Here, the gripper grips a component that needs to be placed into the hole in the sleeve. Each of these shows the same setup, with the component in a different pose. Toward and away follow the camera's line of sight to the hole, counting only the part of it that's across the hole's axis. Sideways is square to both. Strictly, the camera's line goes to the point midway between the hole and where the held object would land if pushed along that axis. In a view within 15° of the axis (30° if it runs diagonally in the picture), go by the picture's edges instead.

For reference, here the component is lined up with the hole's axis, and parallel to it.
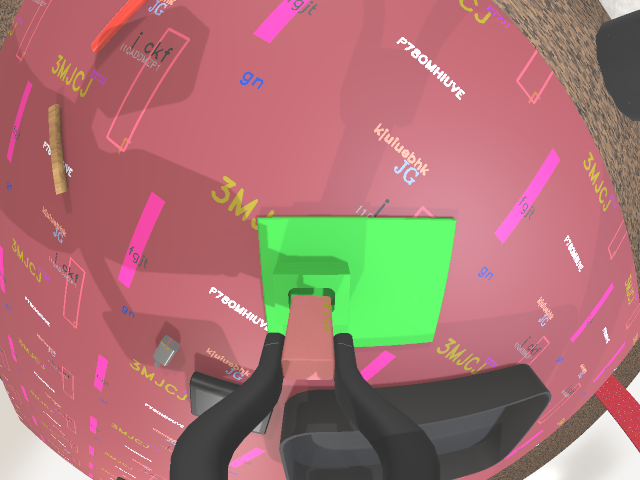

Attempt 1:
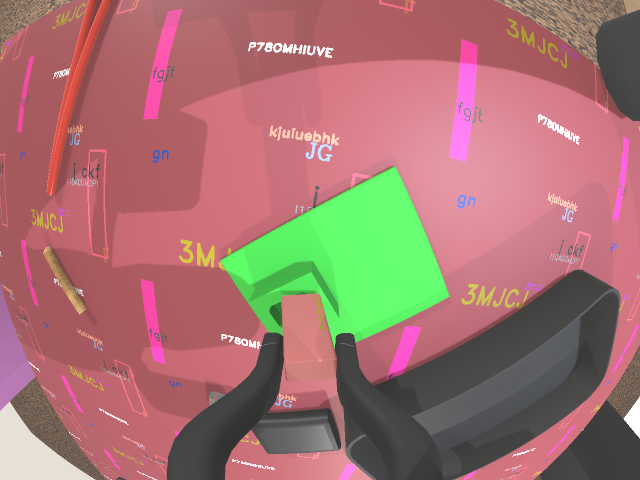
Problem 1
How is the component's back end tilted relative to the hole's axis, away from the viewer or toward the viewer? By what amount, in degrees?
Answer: away, 3.1°

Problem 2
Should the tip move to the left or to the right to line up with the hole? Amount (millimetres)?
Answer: left, 2.8 mm

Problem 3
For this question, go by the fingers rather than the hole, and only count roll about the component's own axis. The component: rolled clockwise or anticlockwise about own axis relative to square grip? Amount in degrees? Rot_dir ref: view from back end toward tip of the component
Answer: clockwise, 0.3°

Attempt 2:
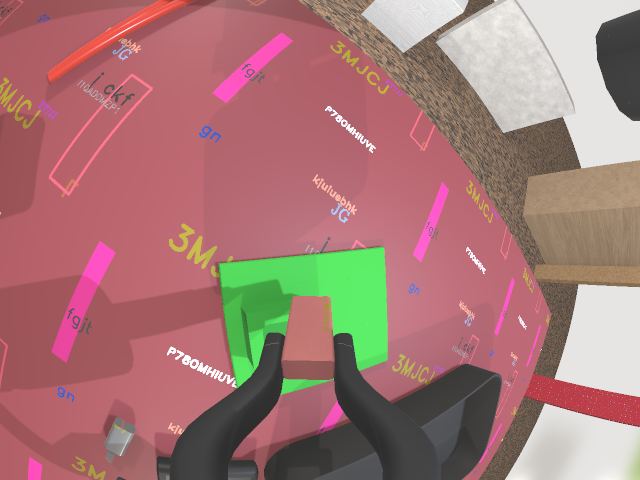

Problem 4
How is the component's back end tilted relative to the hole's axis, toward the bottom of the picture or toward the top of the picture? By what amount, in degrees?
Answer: down, 19.7°

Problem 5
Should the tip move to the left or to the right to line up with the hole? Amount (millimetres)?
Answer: left, 10.1 mm

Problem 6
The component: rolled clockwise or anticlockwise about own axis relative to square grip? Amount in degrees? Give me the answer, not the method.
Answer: 0.0°

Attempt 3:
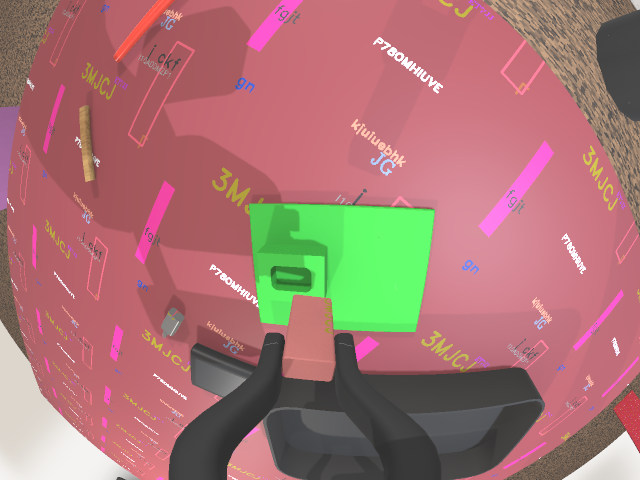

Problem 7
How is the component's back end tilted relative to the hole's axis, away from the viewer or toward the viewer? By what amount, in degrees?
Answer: toward, 2.9°

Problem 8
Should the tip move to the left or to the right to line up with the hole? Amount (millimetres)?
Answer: left, 13.8 mm

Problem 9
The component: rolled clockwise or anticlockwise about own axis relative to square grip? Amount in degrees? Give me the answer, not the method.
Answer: clockwise, 7.3°

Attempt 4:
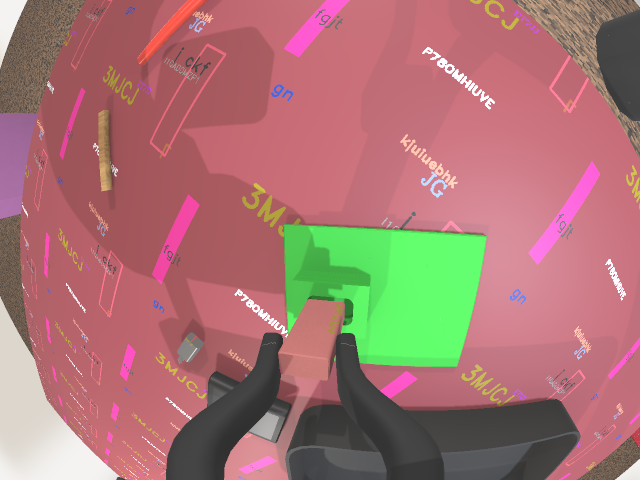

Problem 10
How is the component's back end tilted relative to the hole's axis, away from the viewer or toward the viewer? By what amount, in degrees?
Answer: toward, 0.2°

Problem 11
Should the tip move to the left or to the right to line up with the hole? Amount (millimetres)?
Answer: right, 1.8 mm

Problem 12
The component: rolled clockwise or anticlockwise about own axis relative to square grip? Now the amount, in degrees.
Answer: clockwise, 0.5°

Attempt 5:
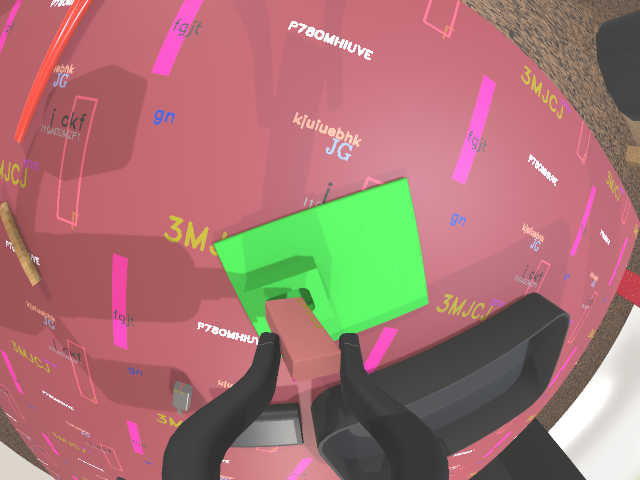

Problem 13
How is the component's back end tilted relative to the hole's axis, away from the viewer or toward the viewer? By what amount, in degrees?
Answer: toward, 0.4°

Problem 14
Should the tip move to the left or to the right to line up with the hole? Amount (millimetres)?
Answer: right, 3.0 mm

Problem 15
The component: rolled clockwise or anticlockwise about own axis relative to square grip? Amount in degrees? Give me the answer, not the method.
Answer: clockwise, 3.9°

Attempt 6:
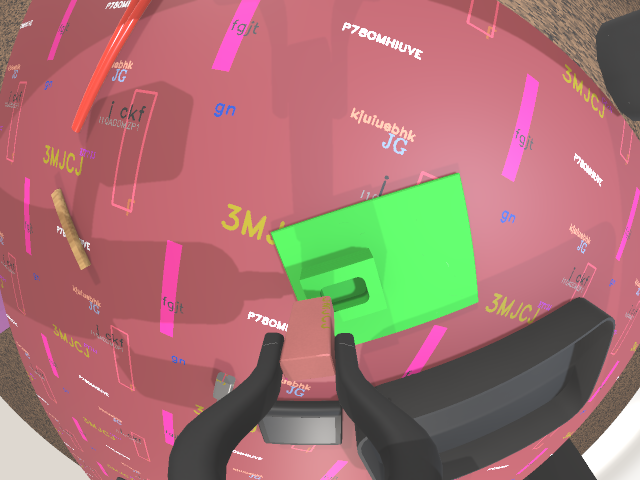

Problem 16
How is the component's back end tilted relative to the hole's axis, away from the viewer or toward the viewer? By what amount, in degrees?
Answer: toward, 0.2°

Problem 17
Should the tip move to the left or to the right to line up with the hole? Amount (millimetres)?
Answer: right, 14.5 mm

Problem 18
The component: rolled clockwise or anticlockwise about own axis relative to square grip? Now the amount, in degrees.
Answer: anticlockwise, 12.5°
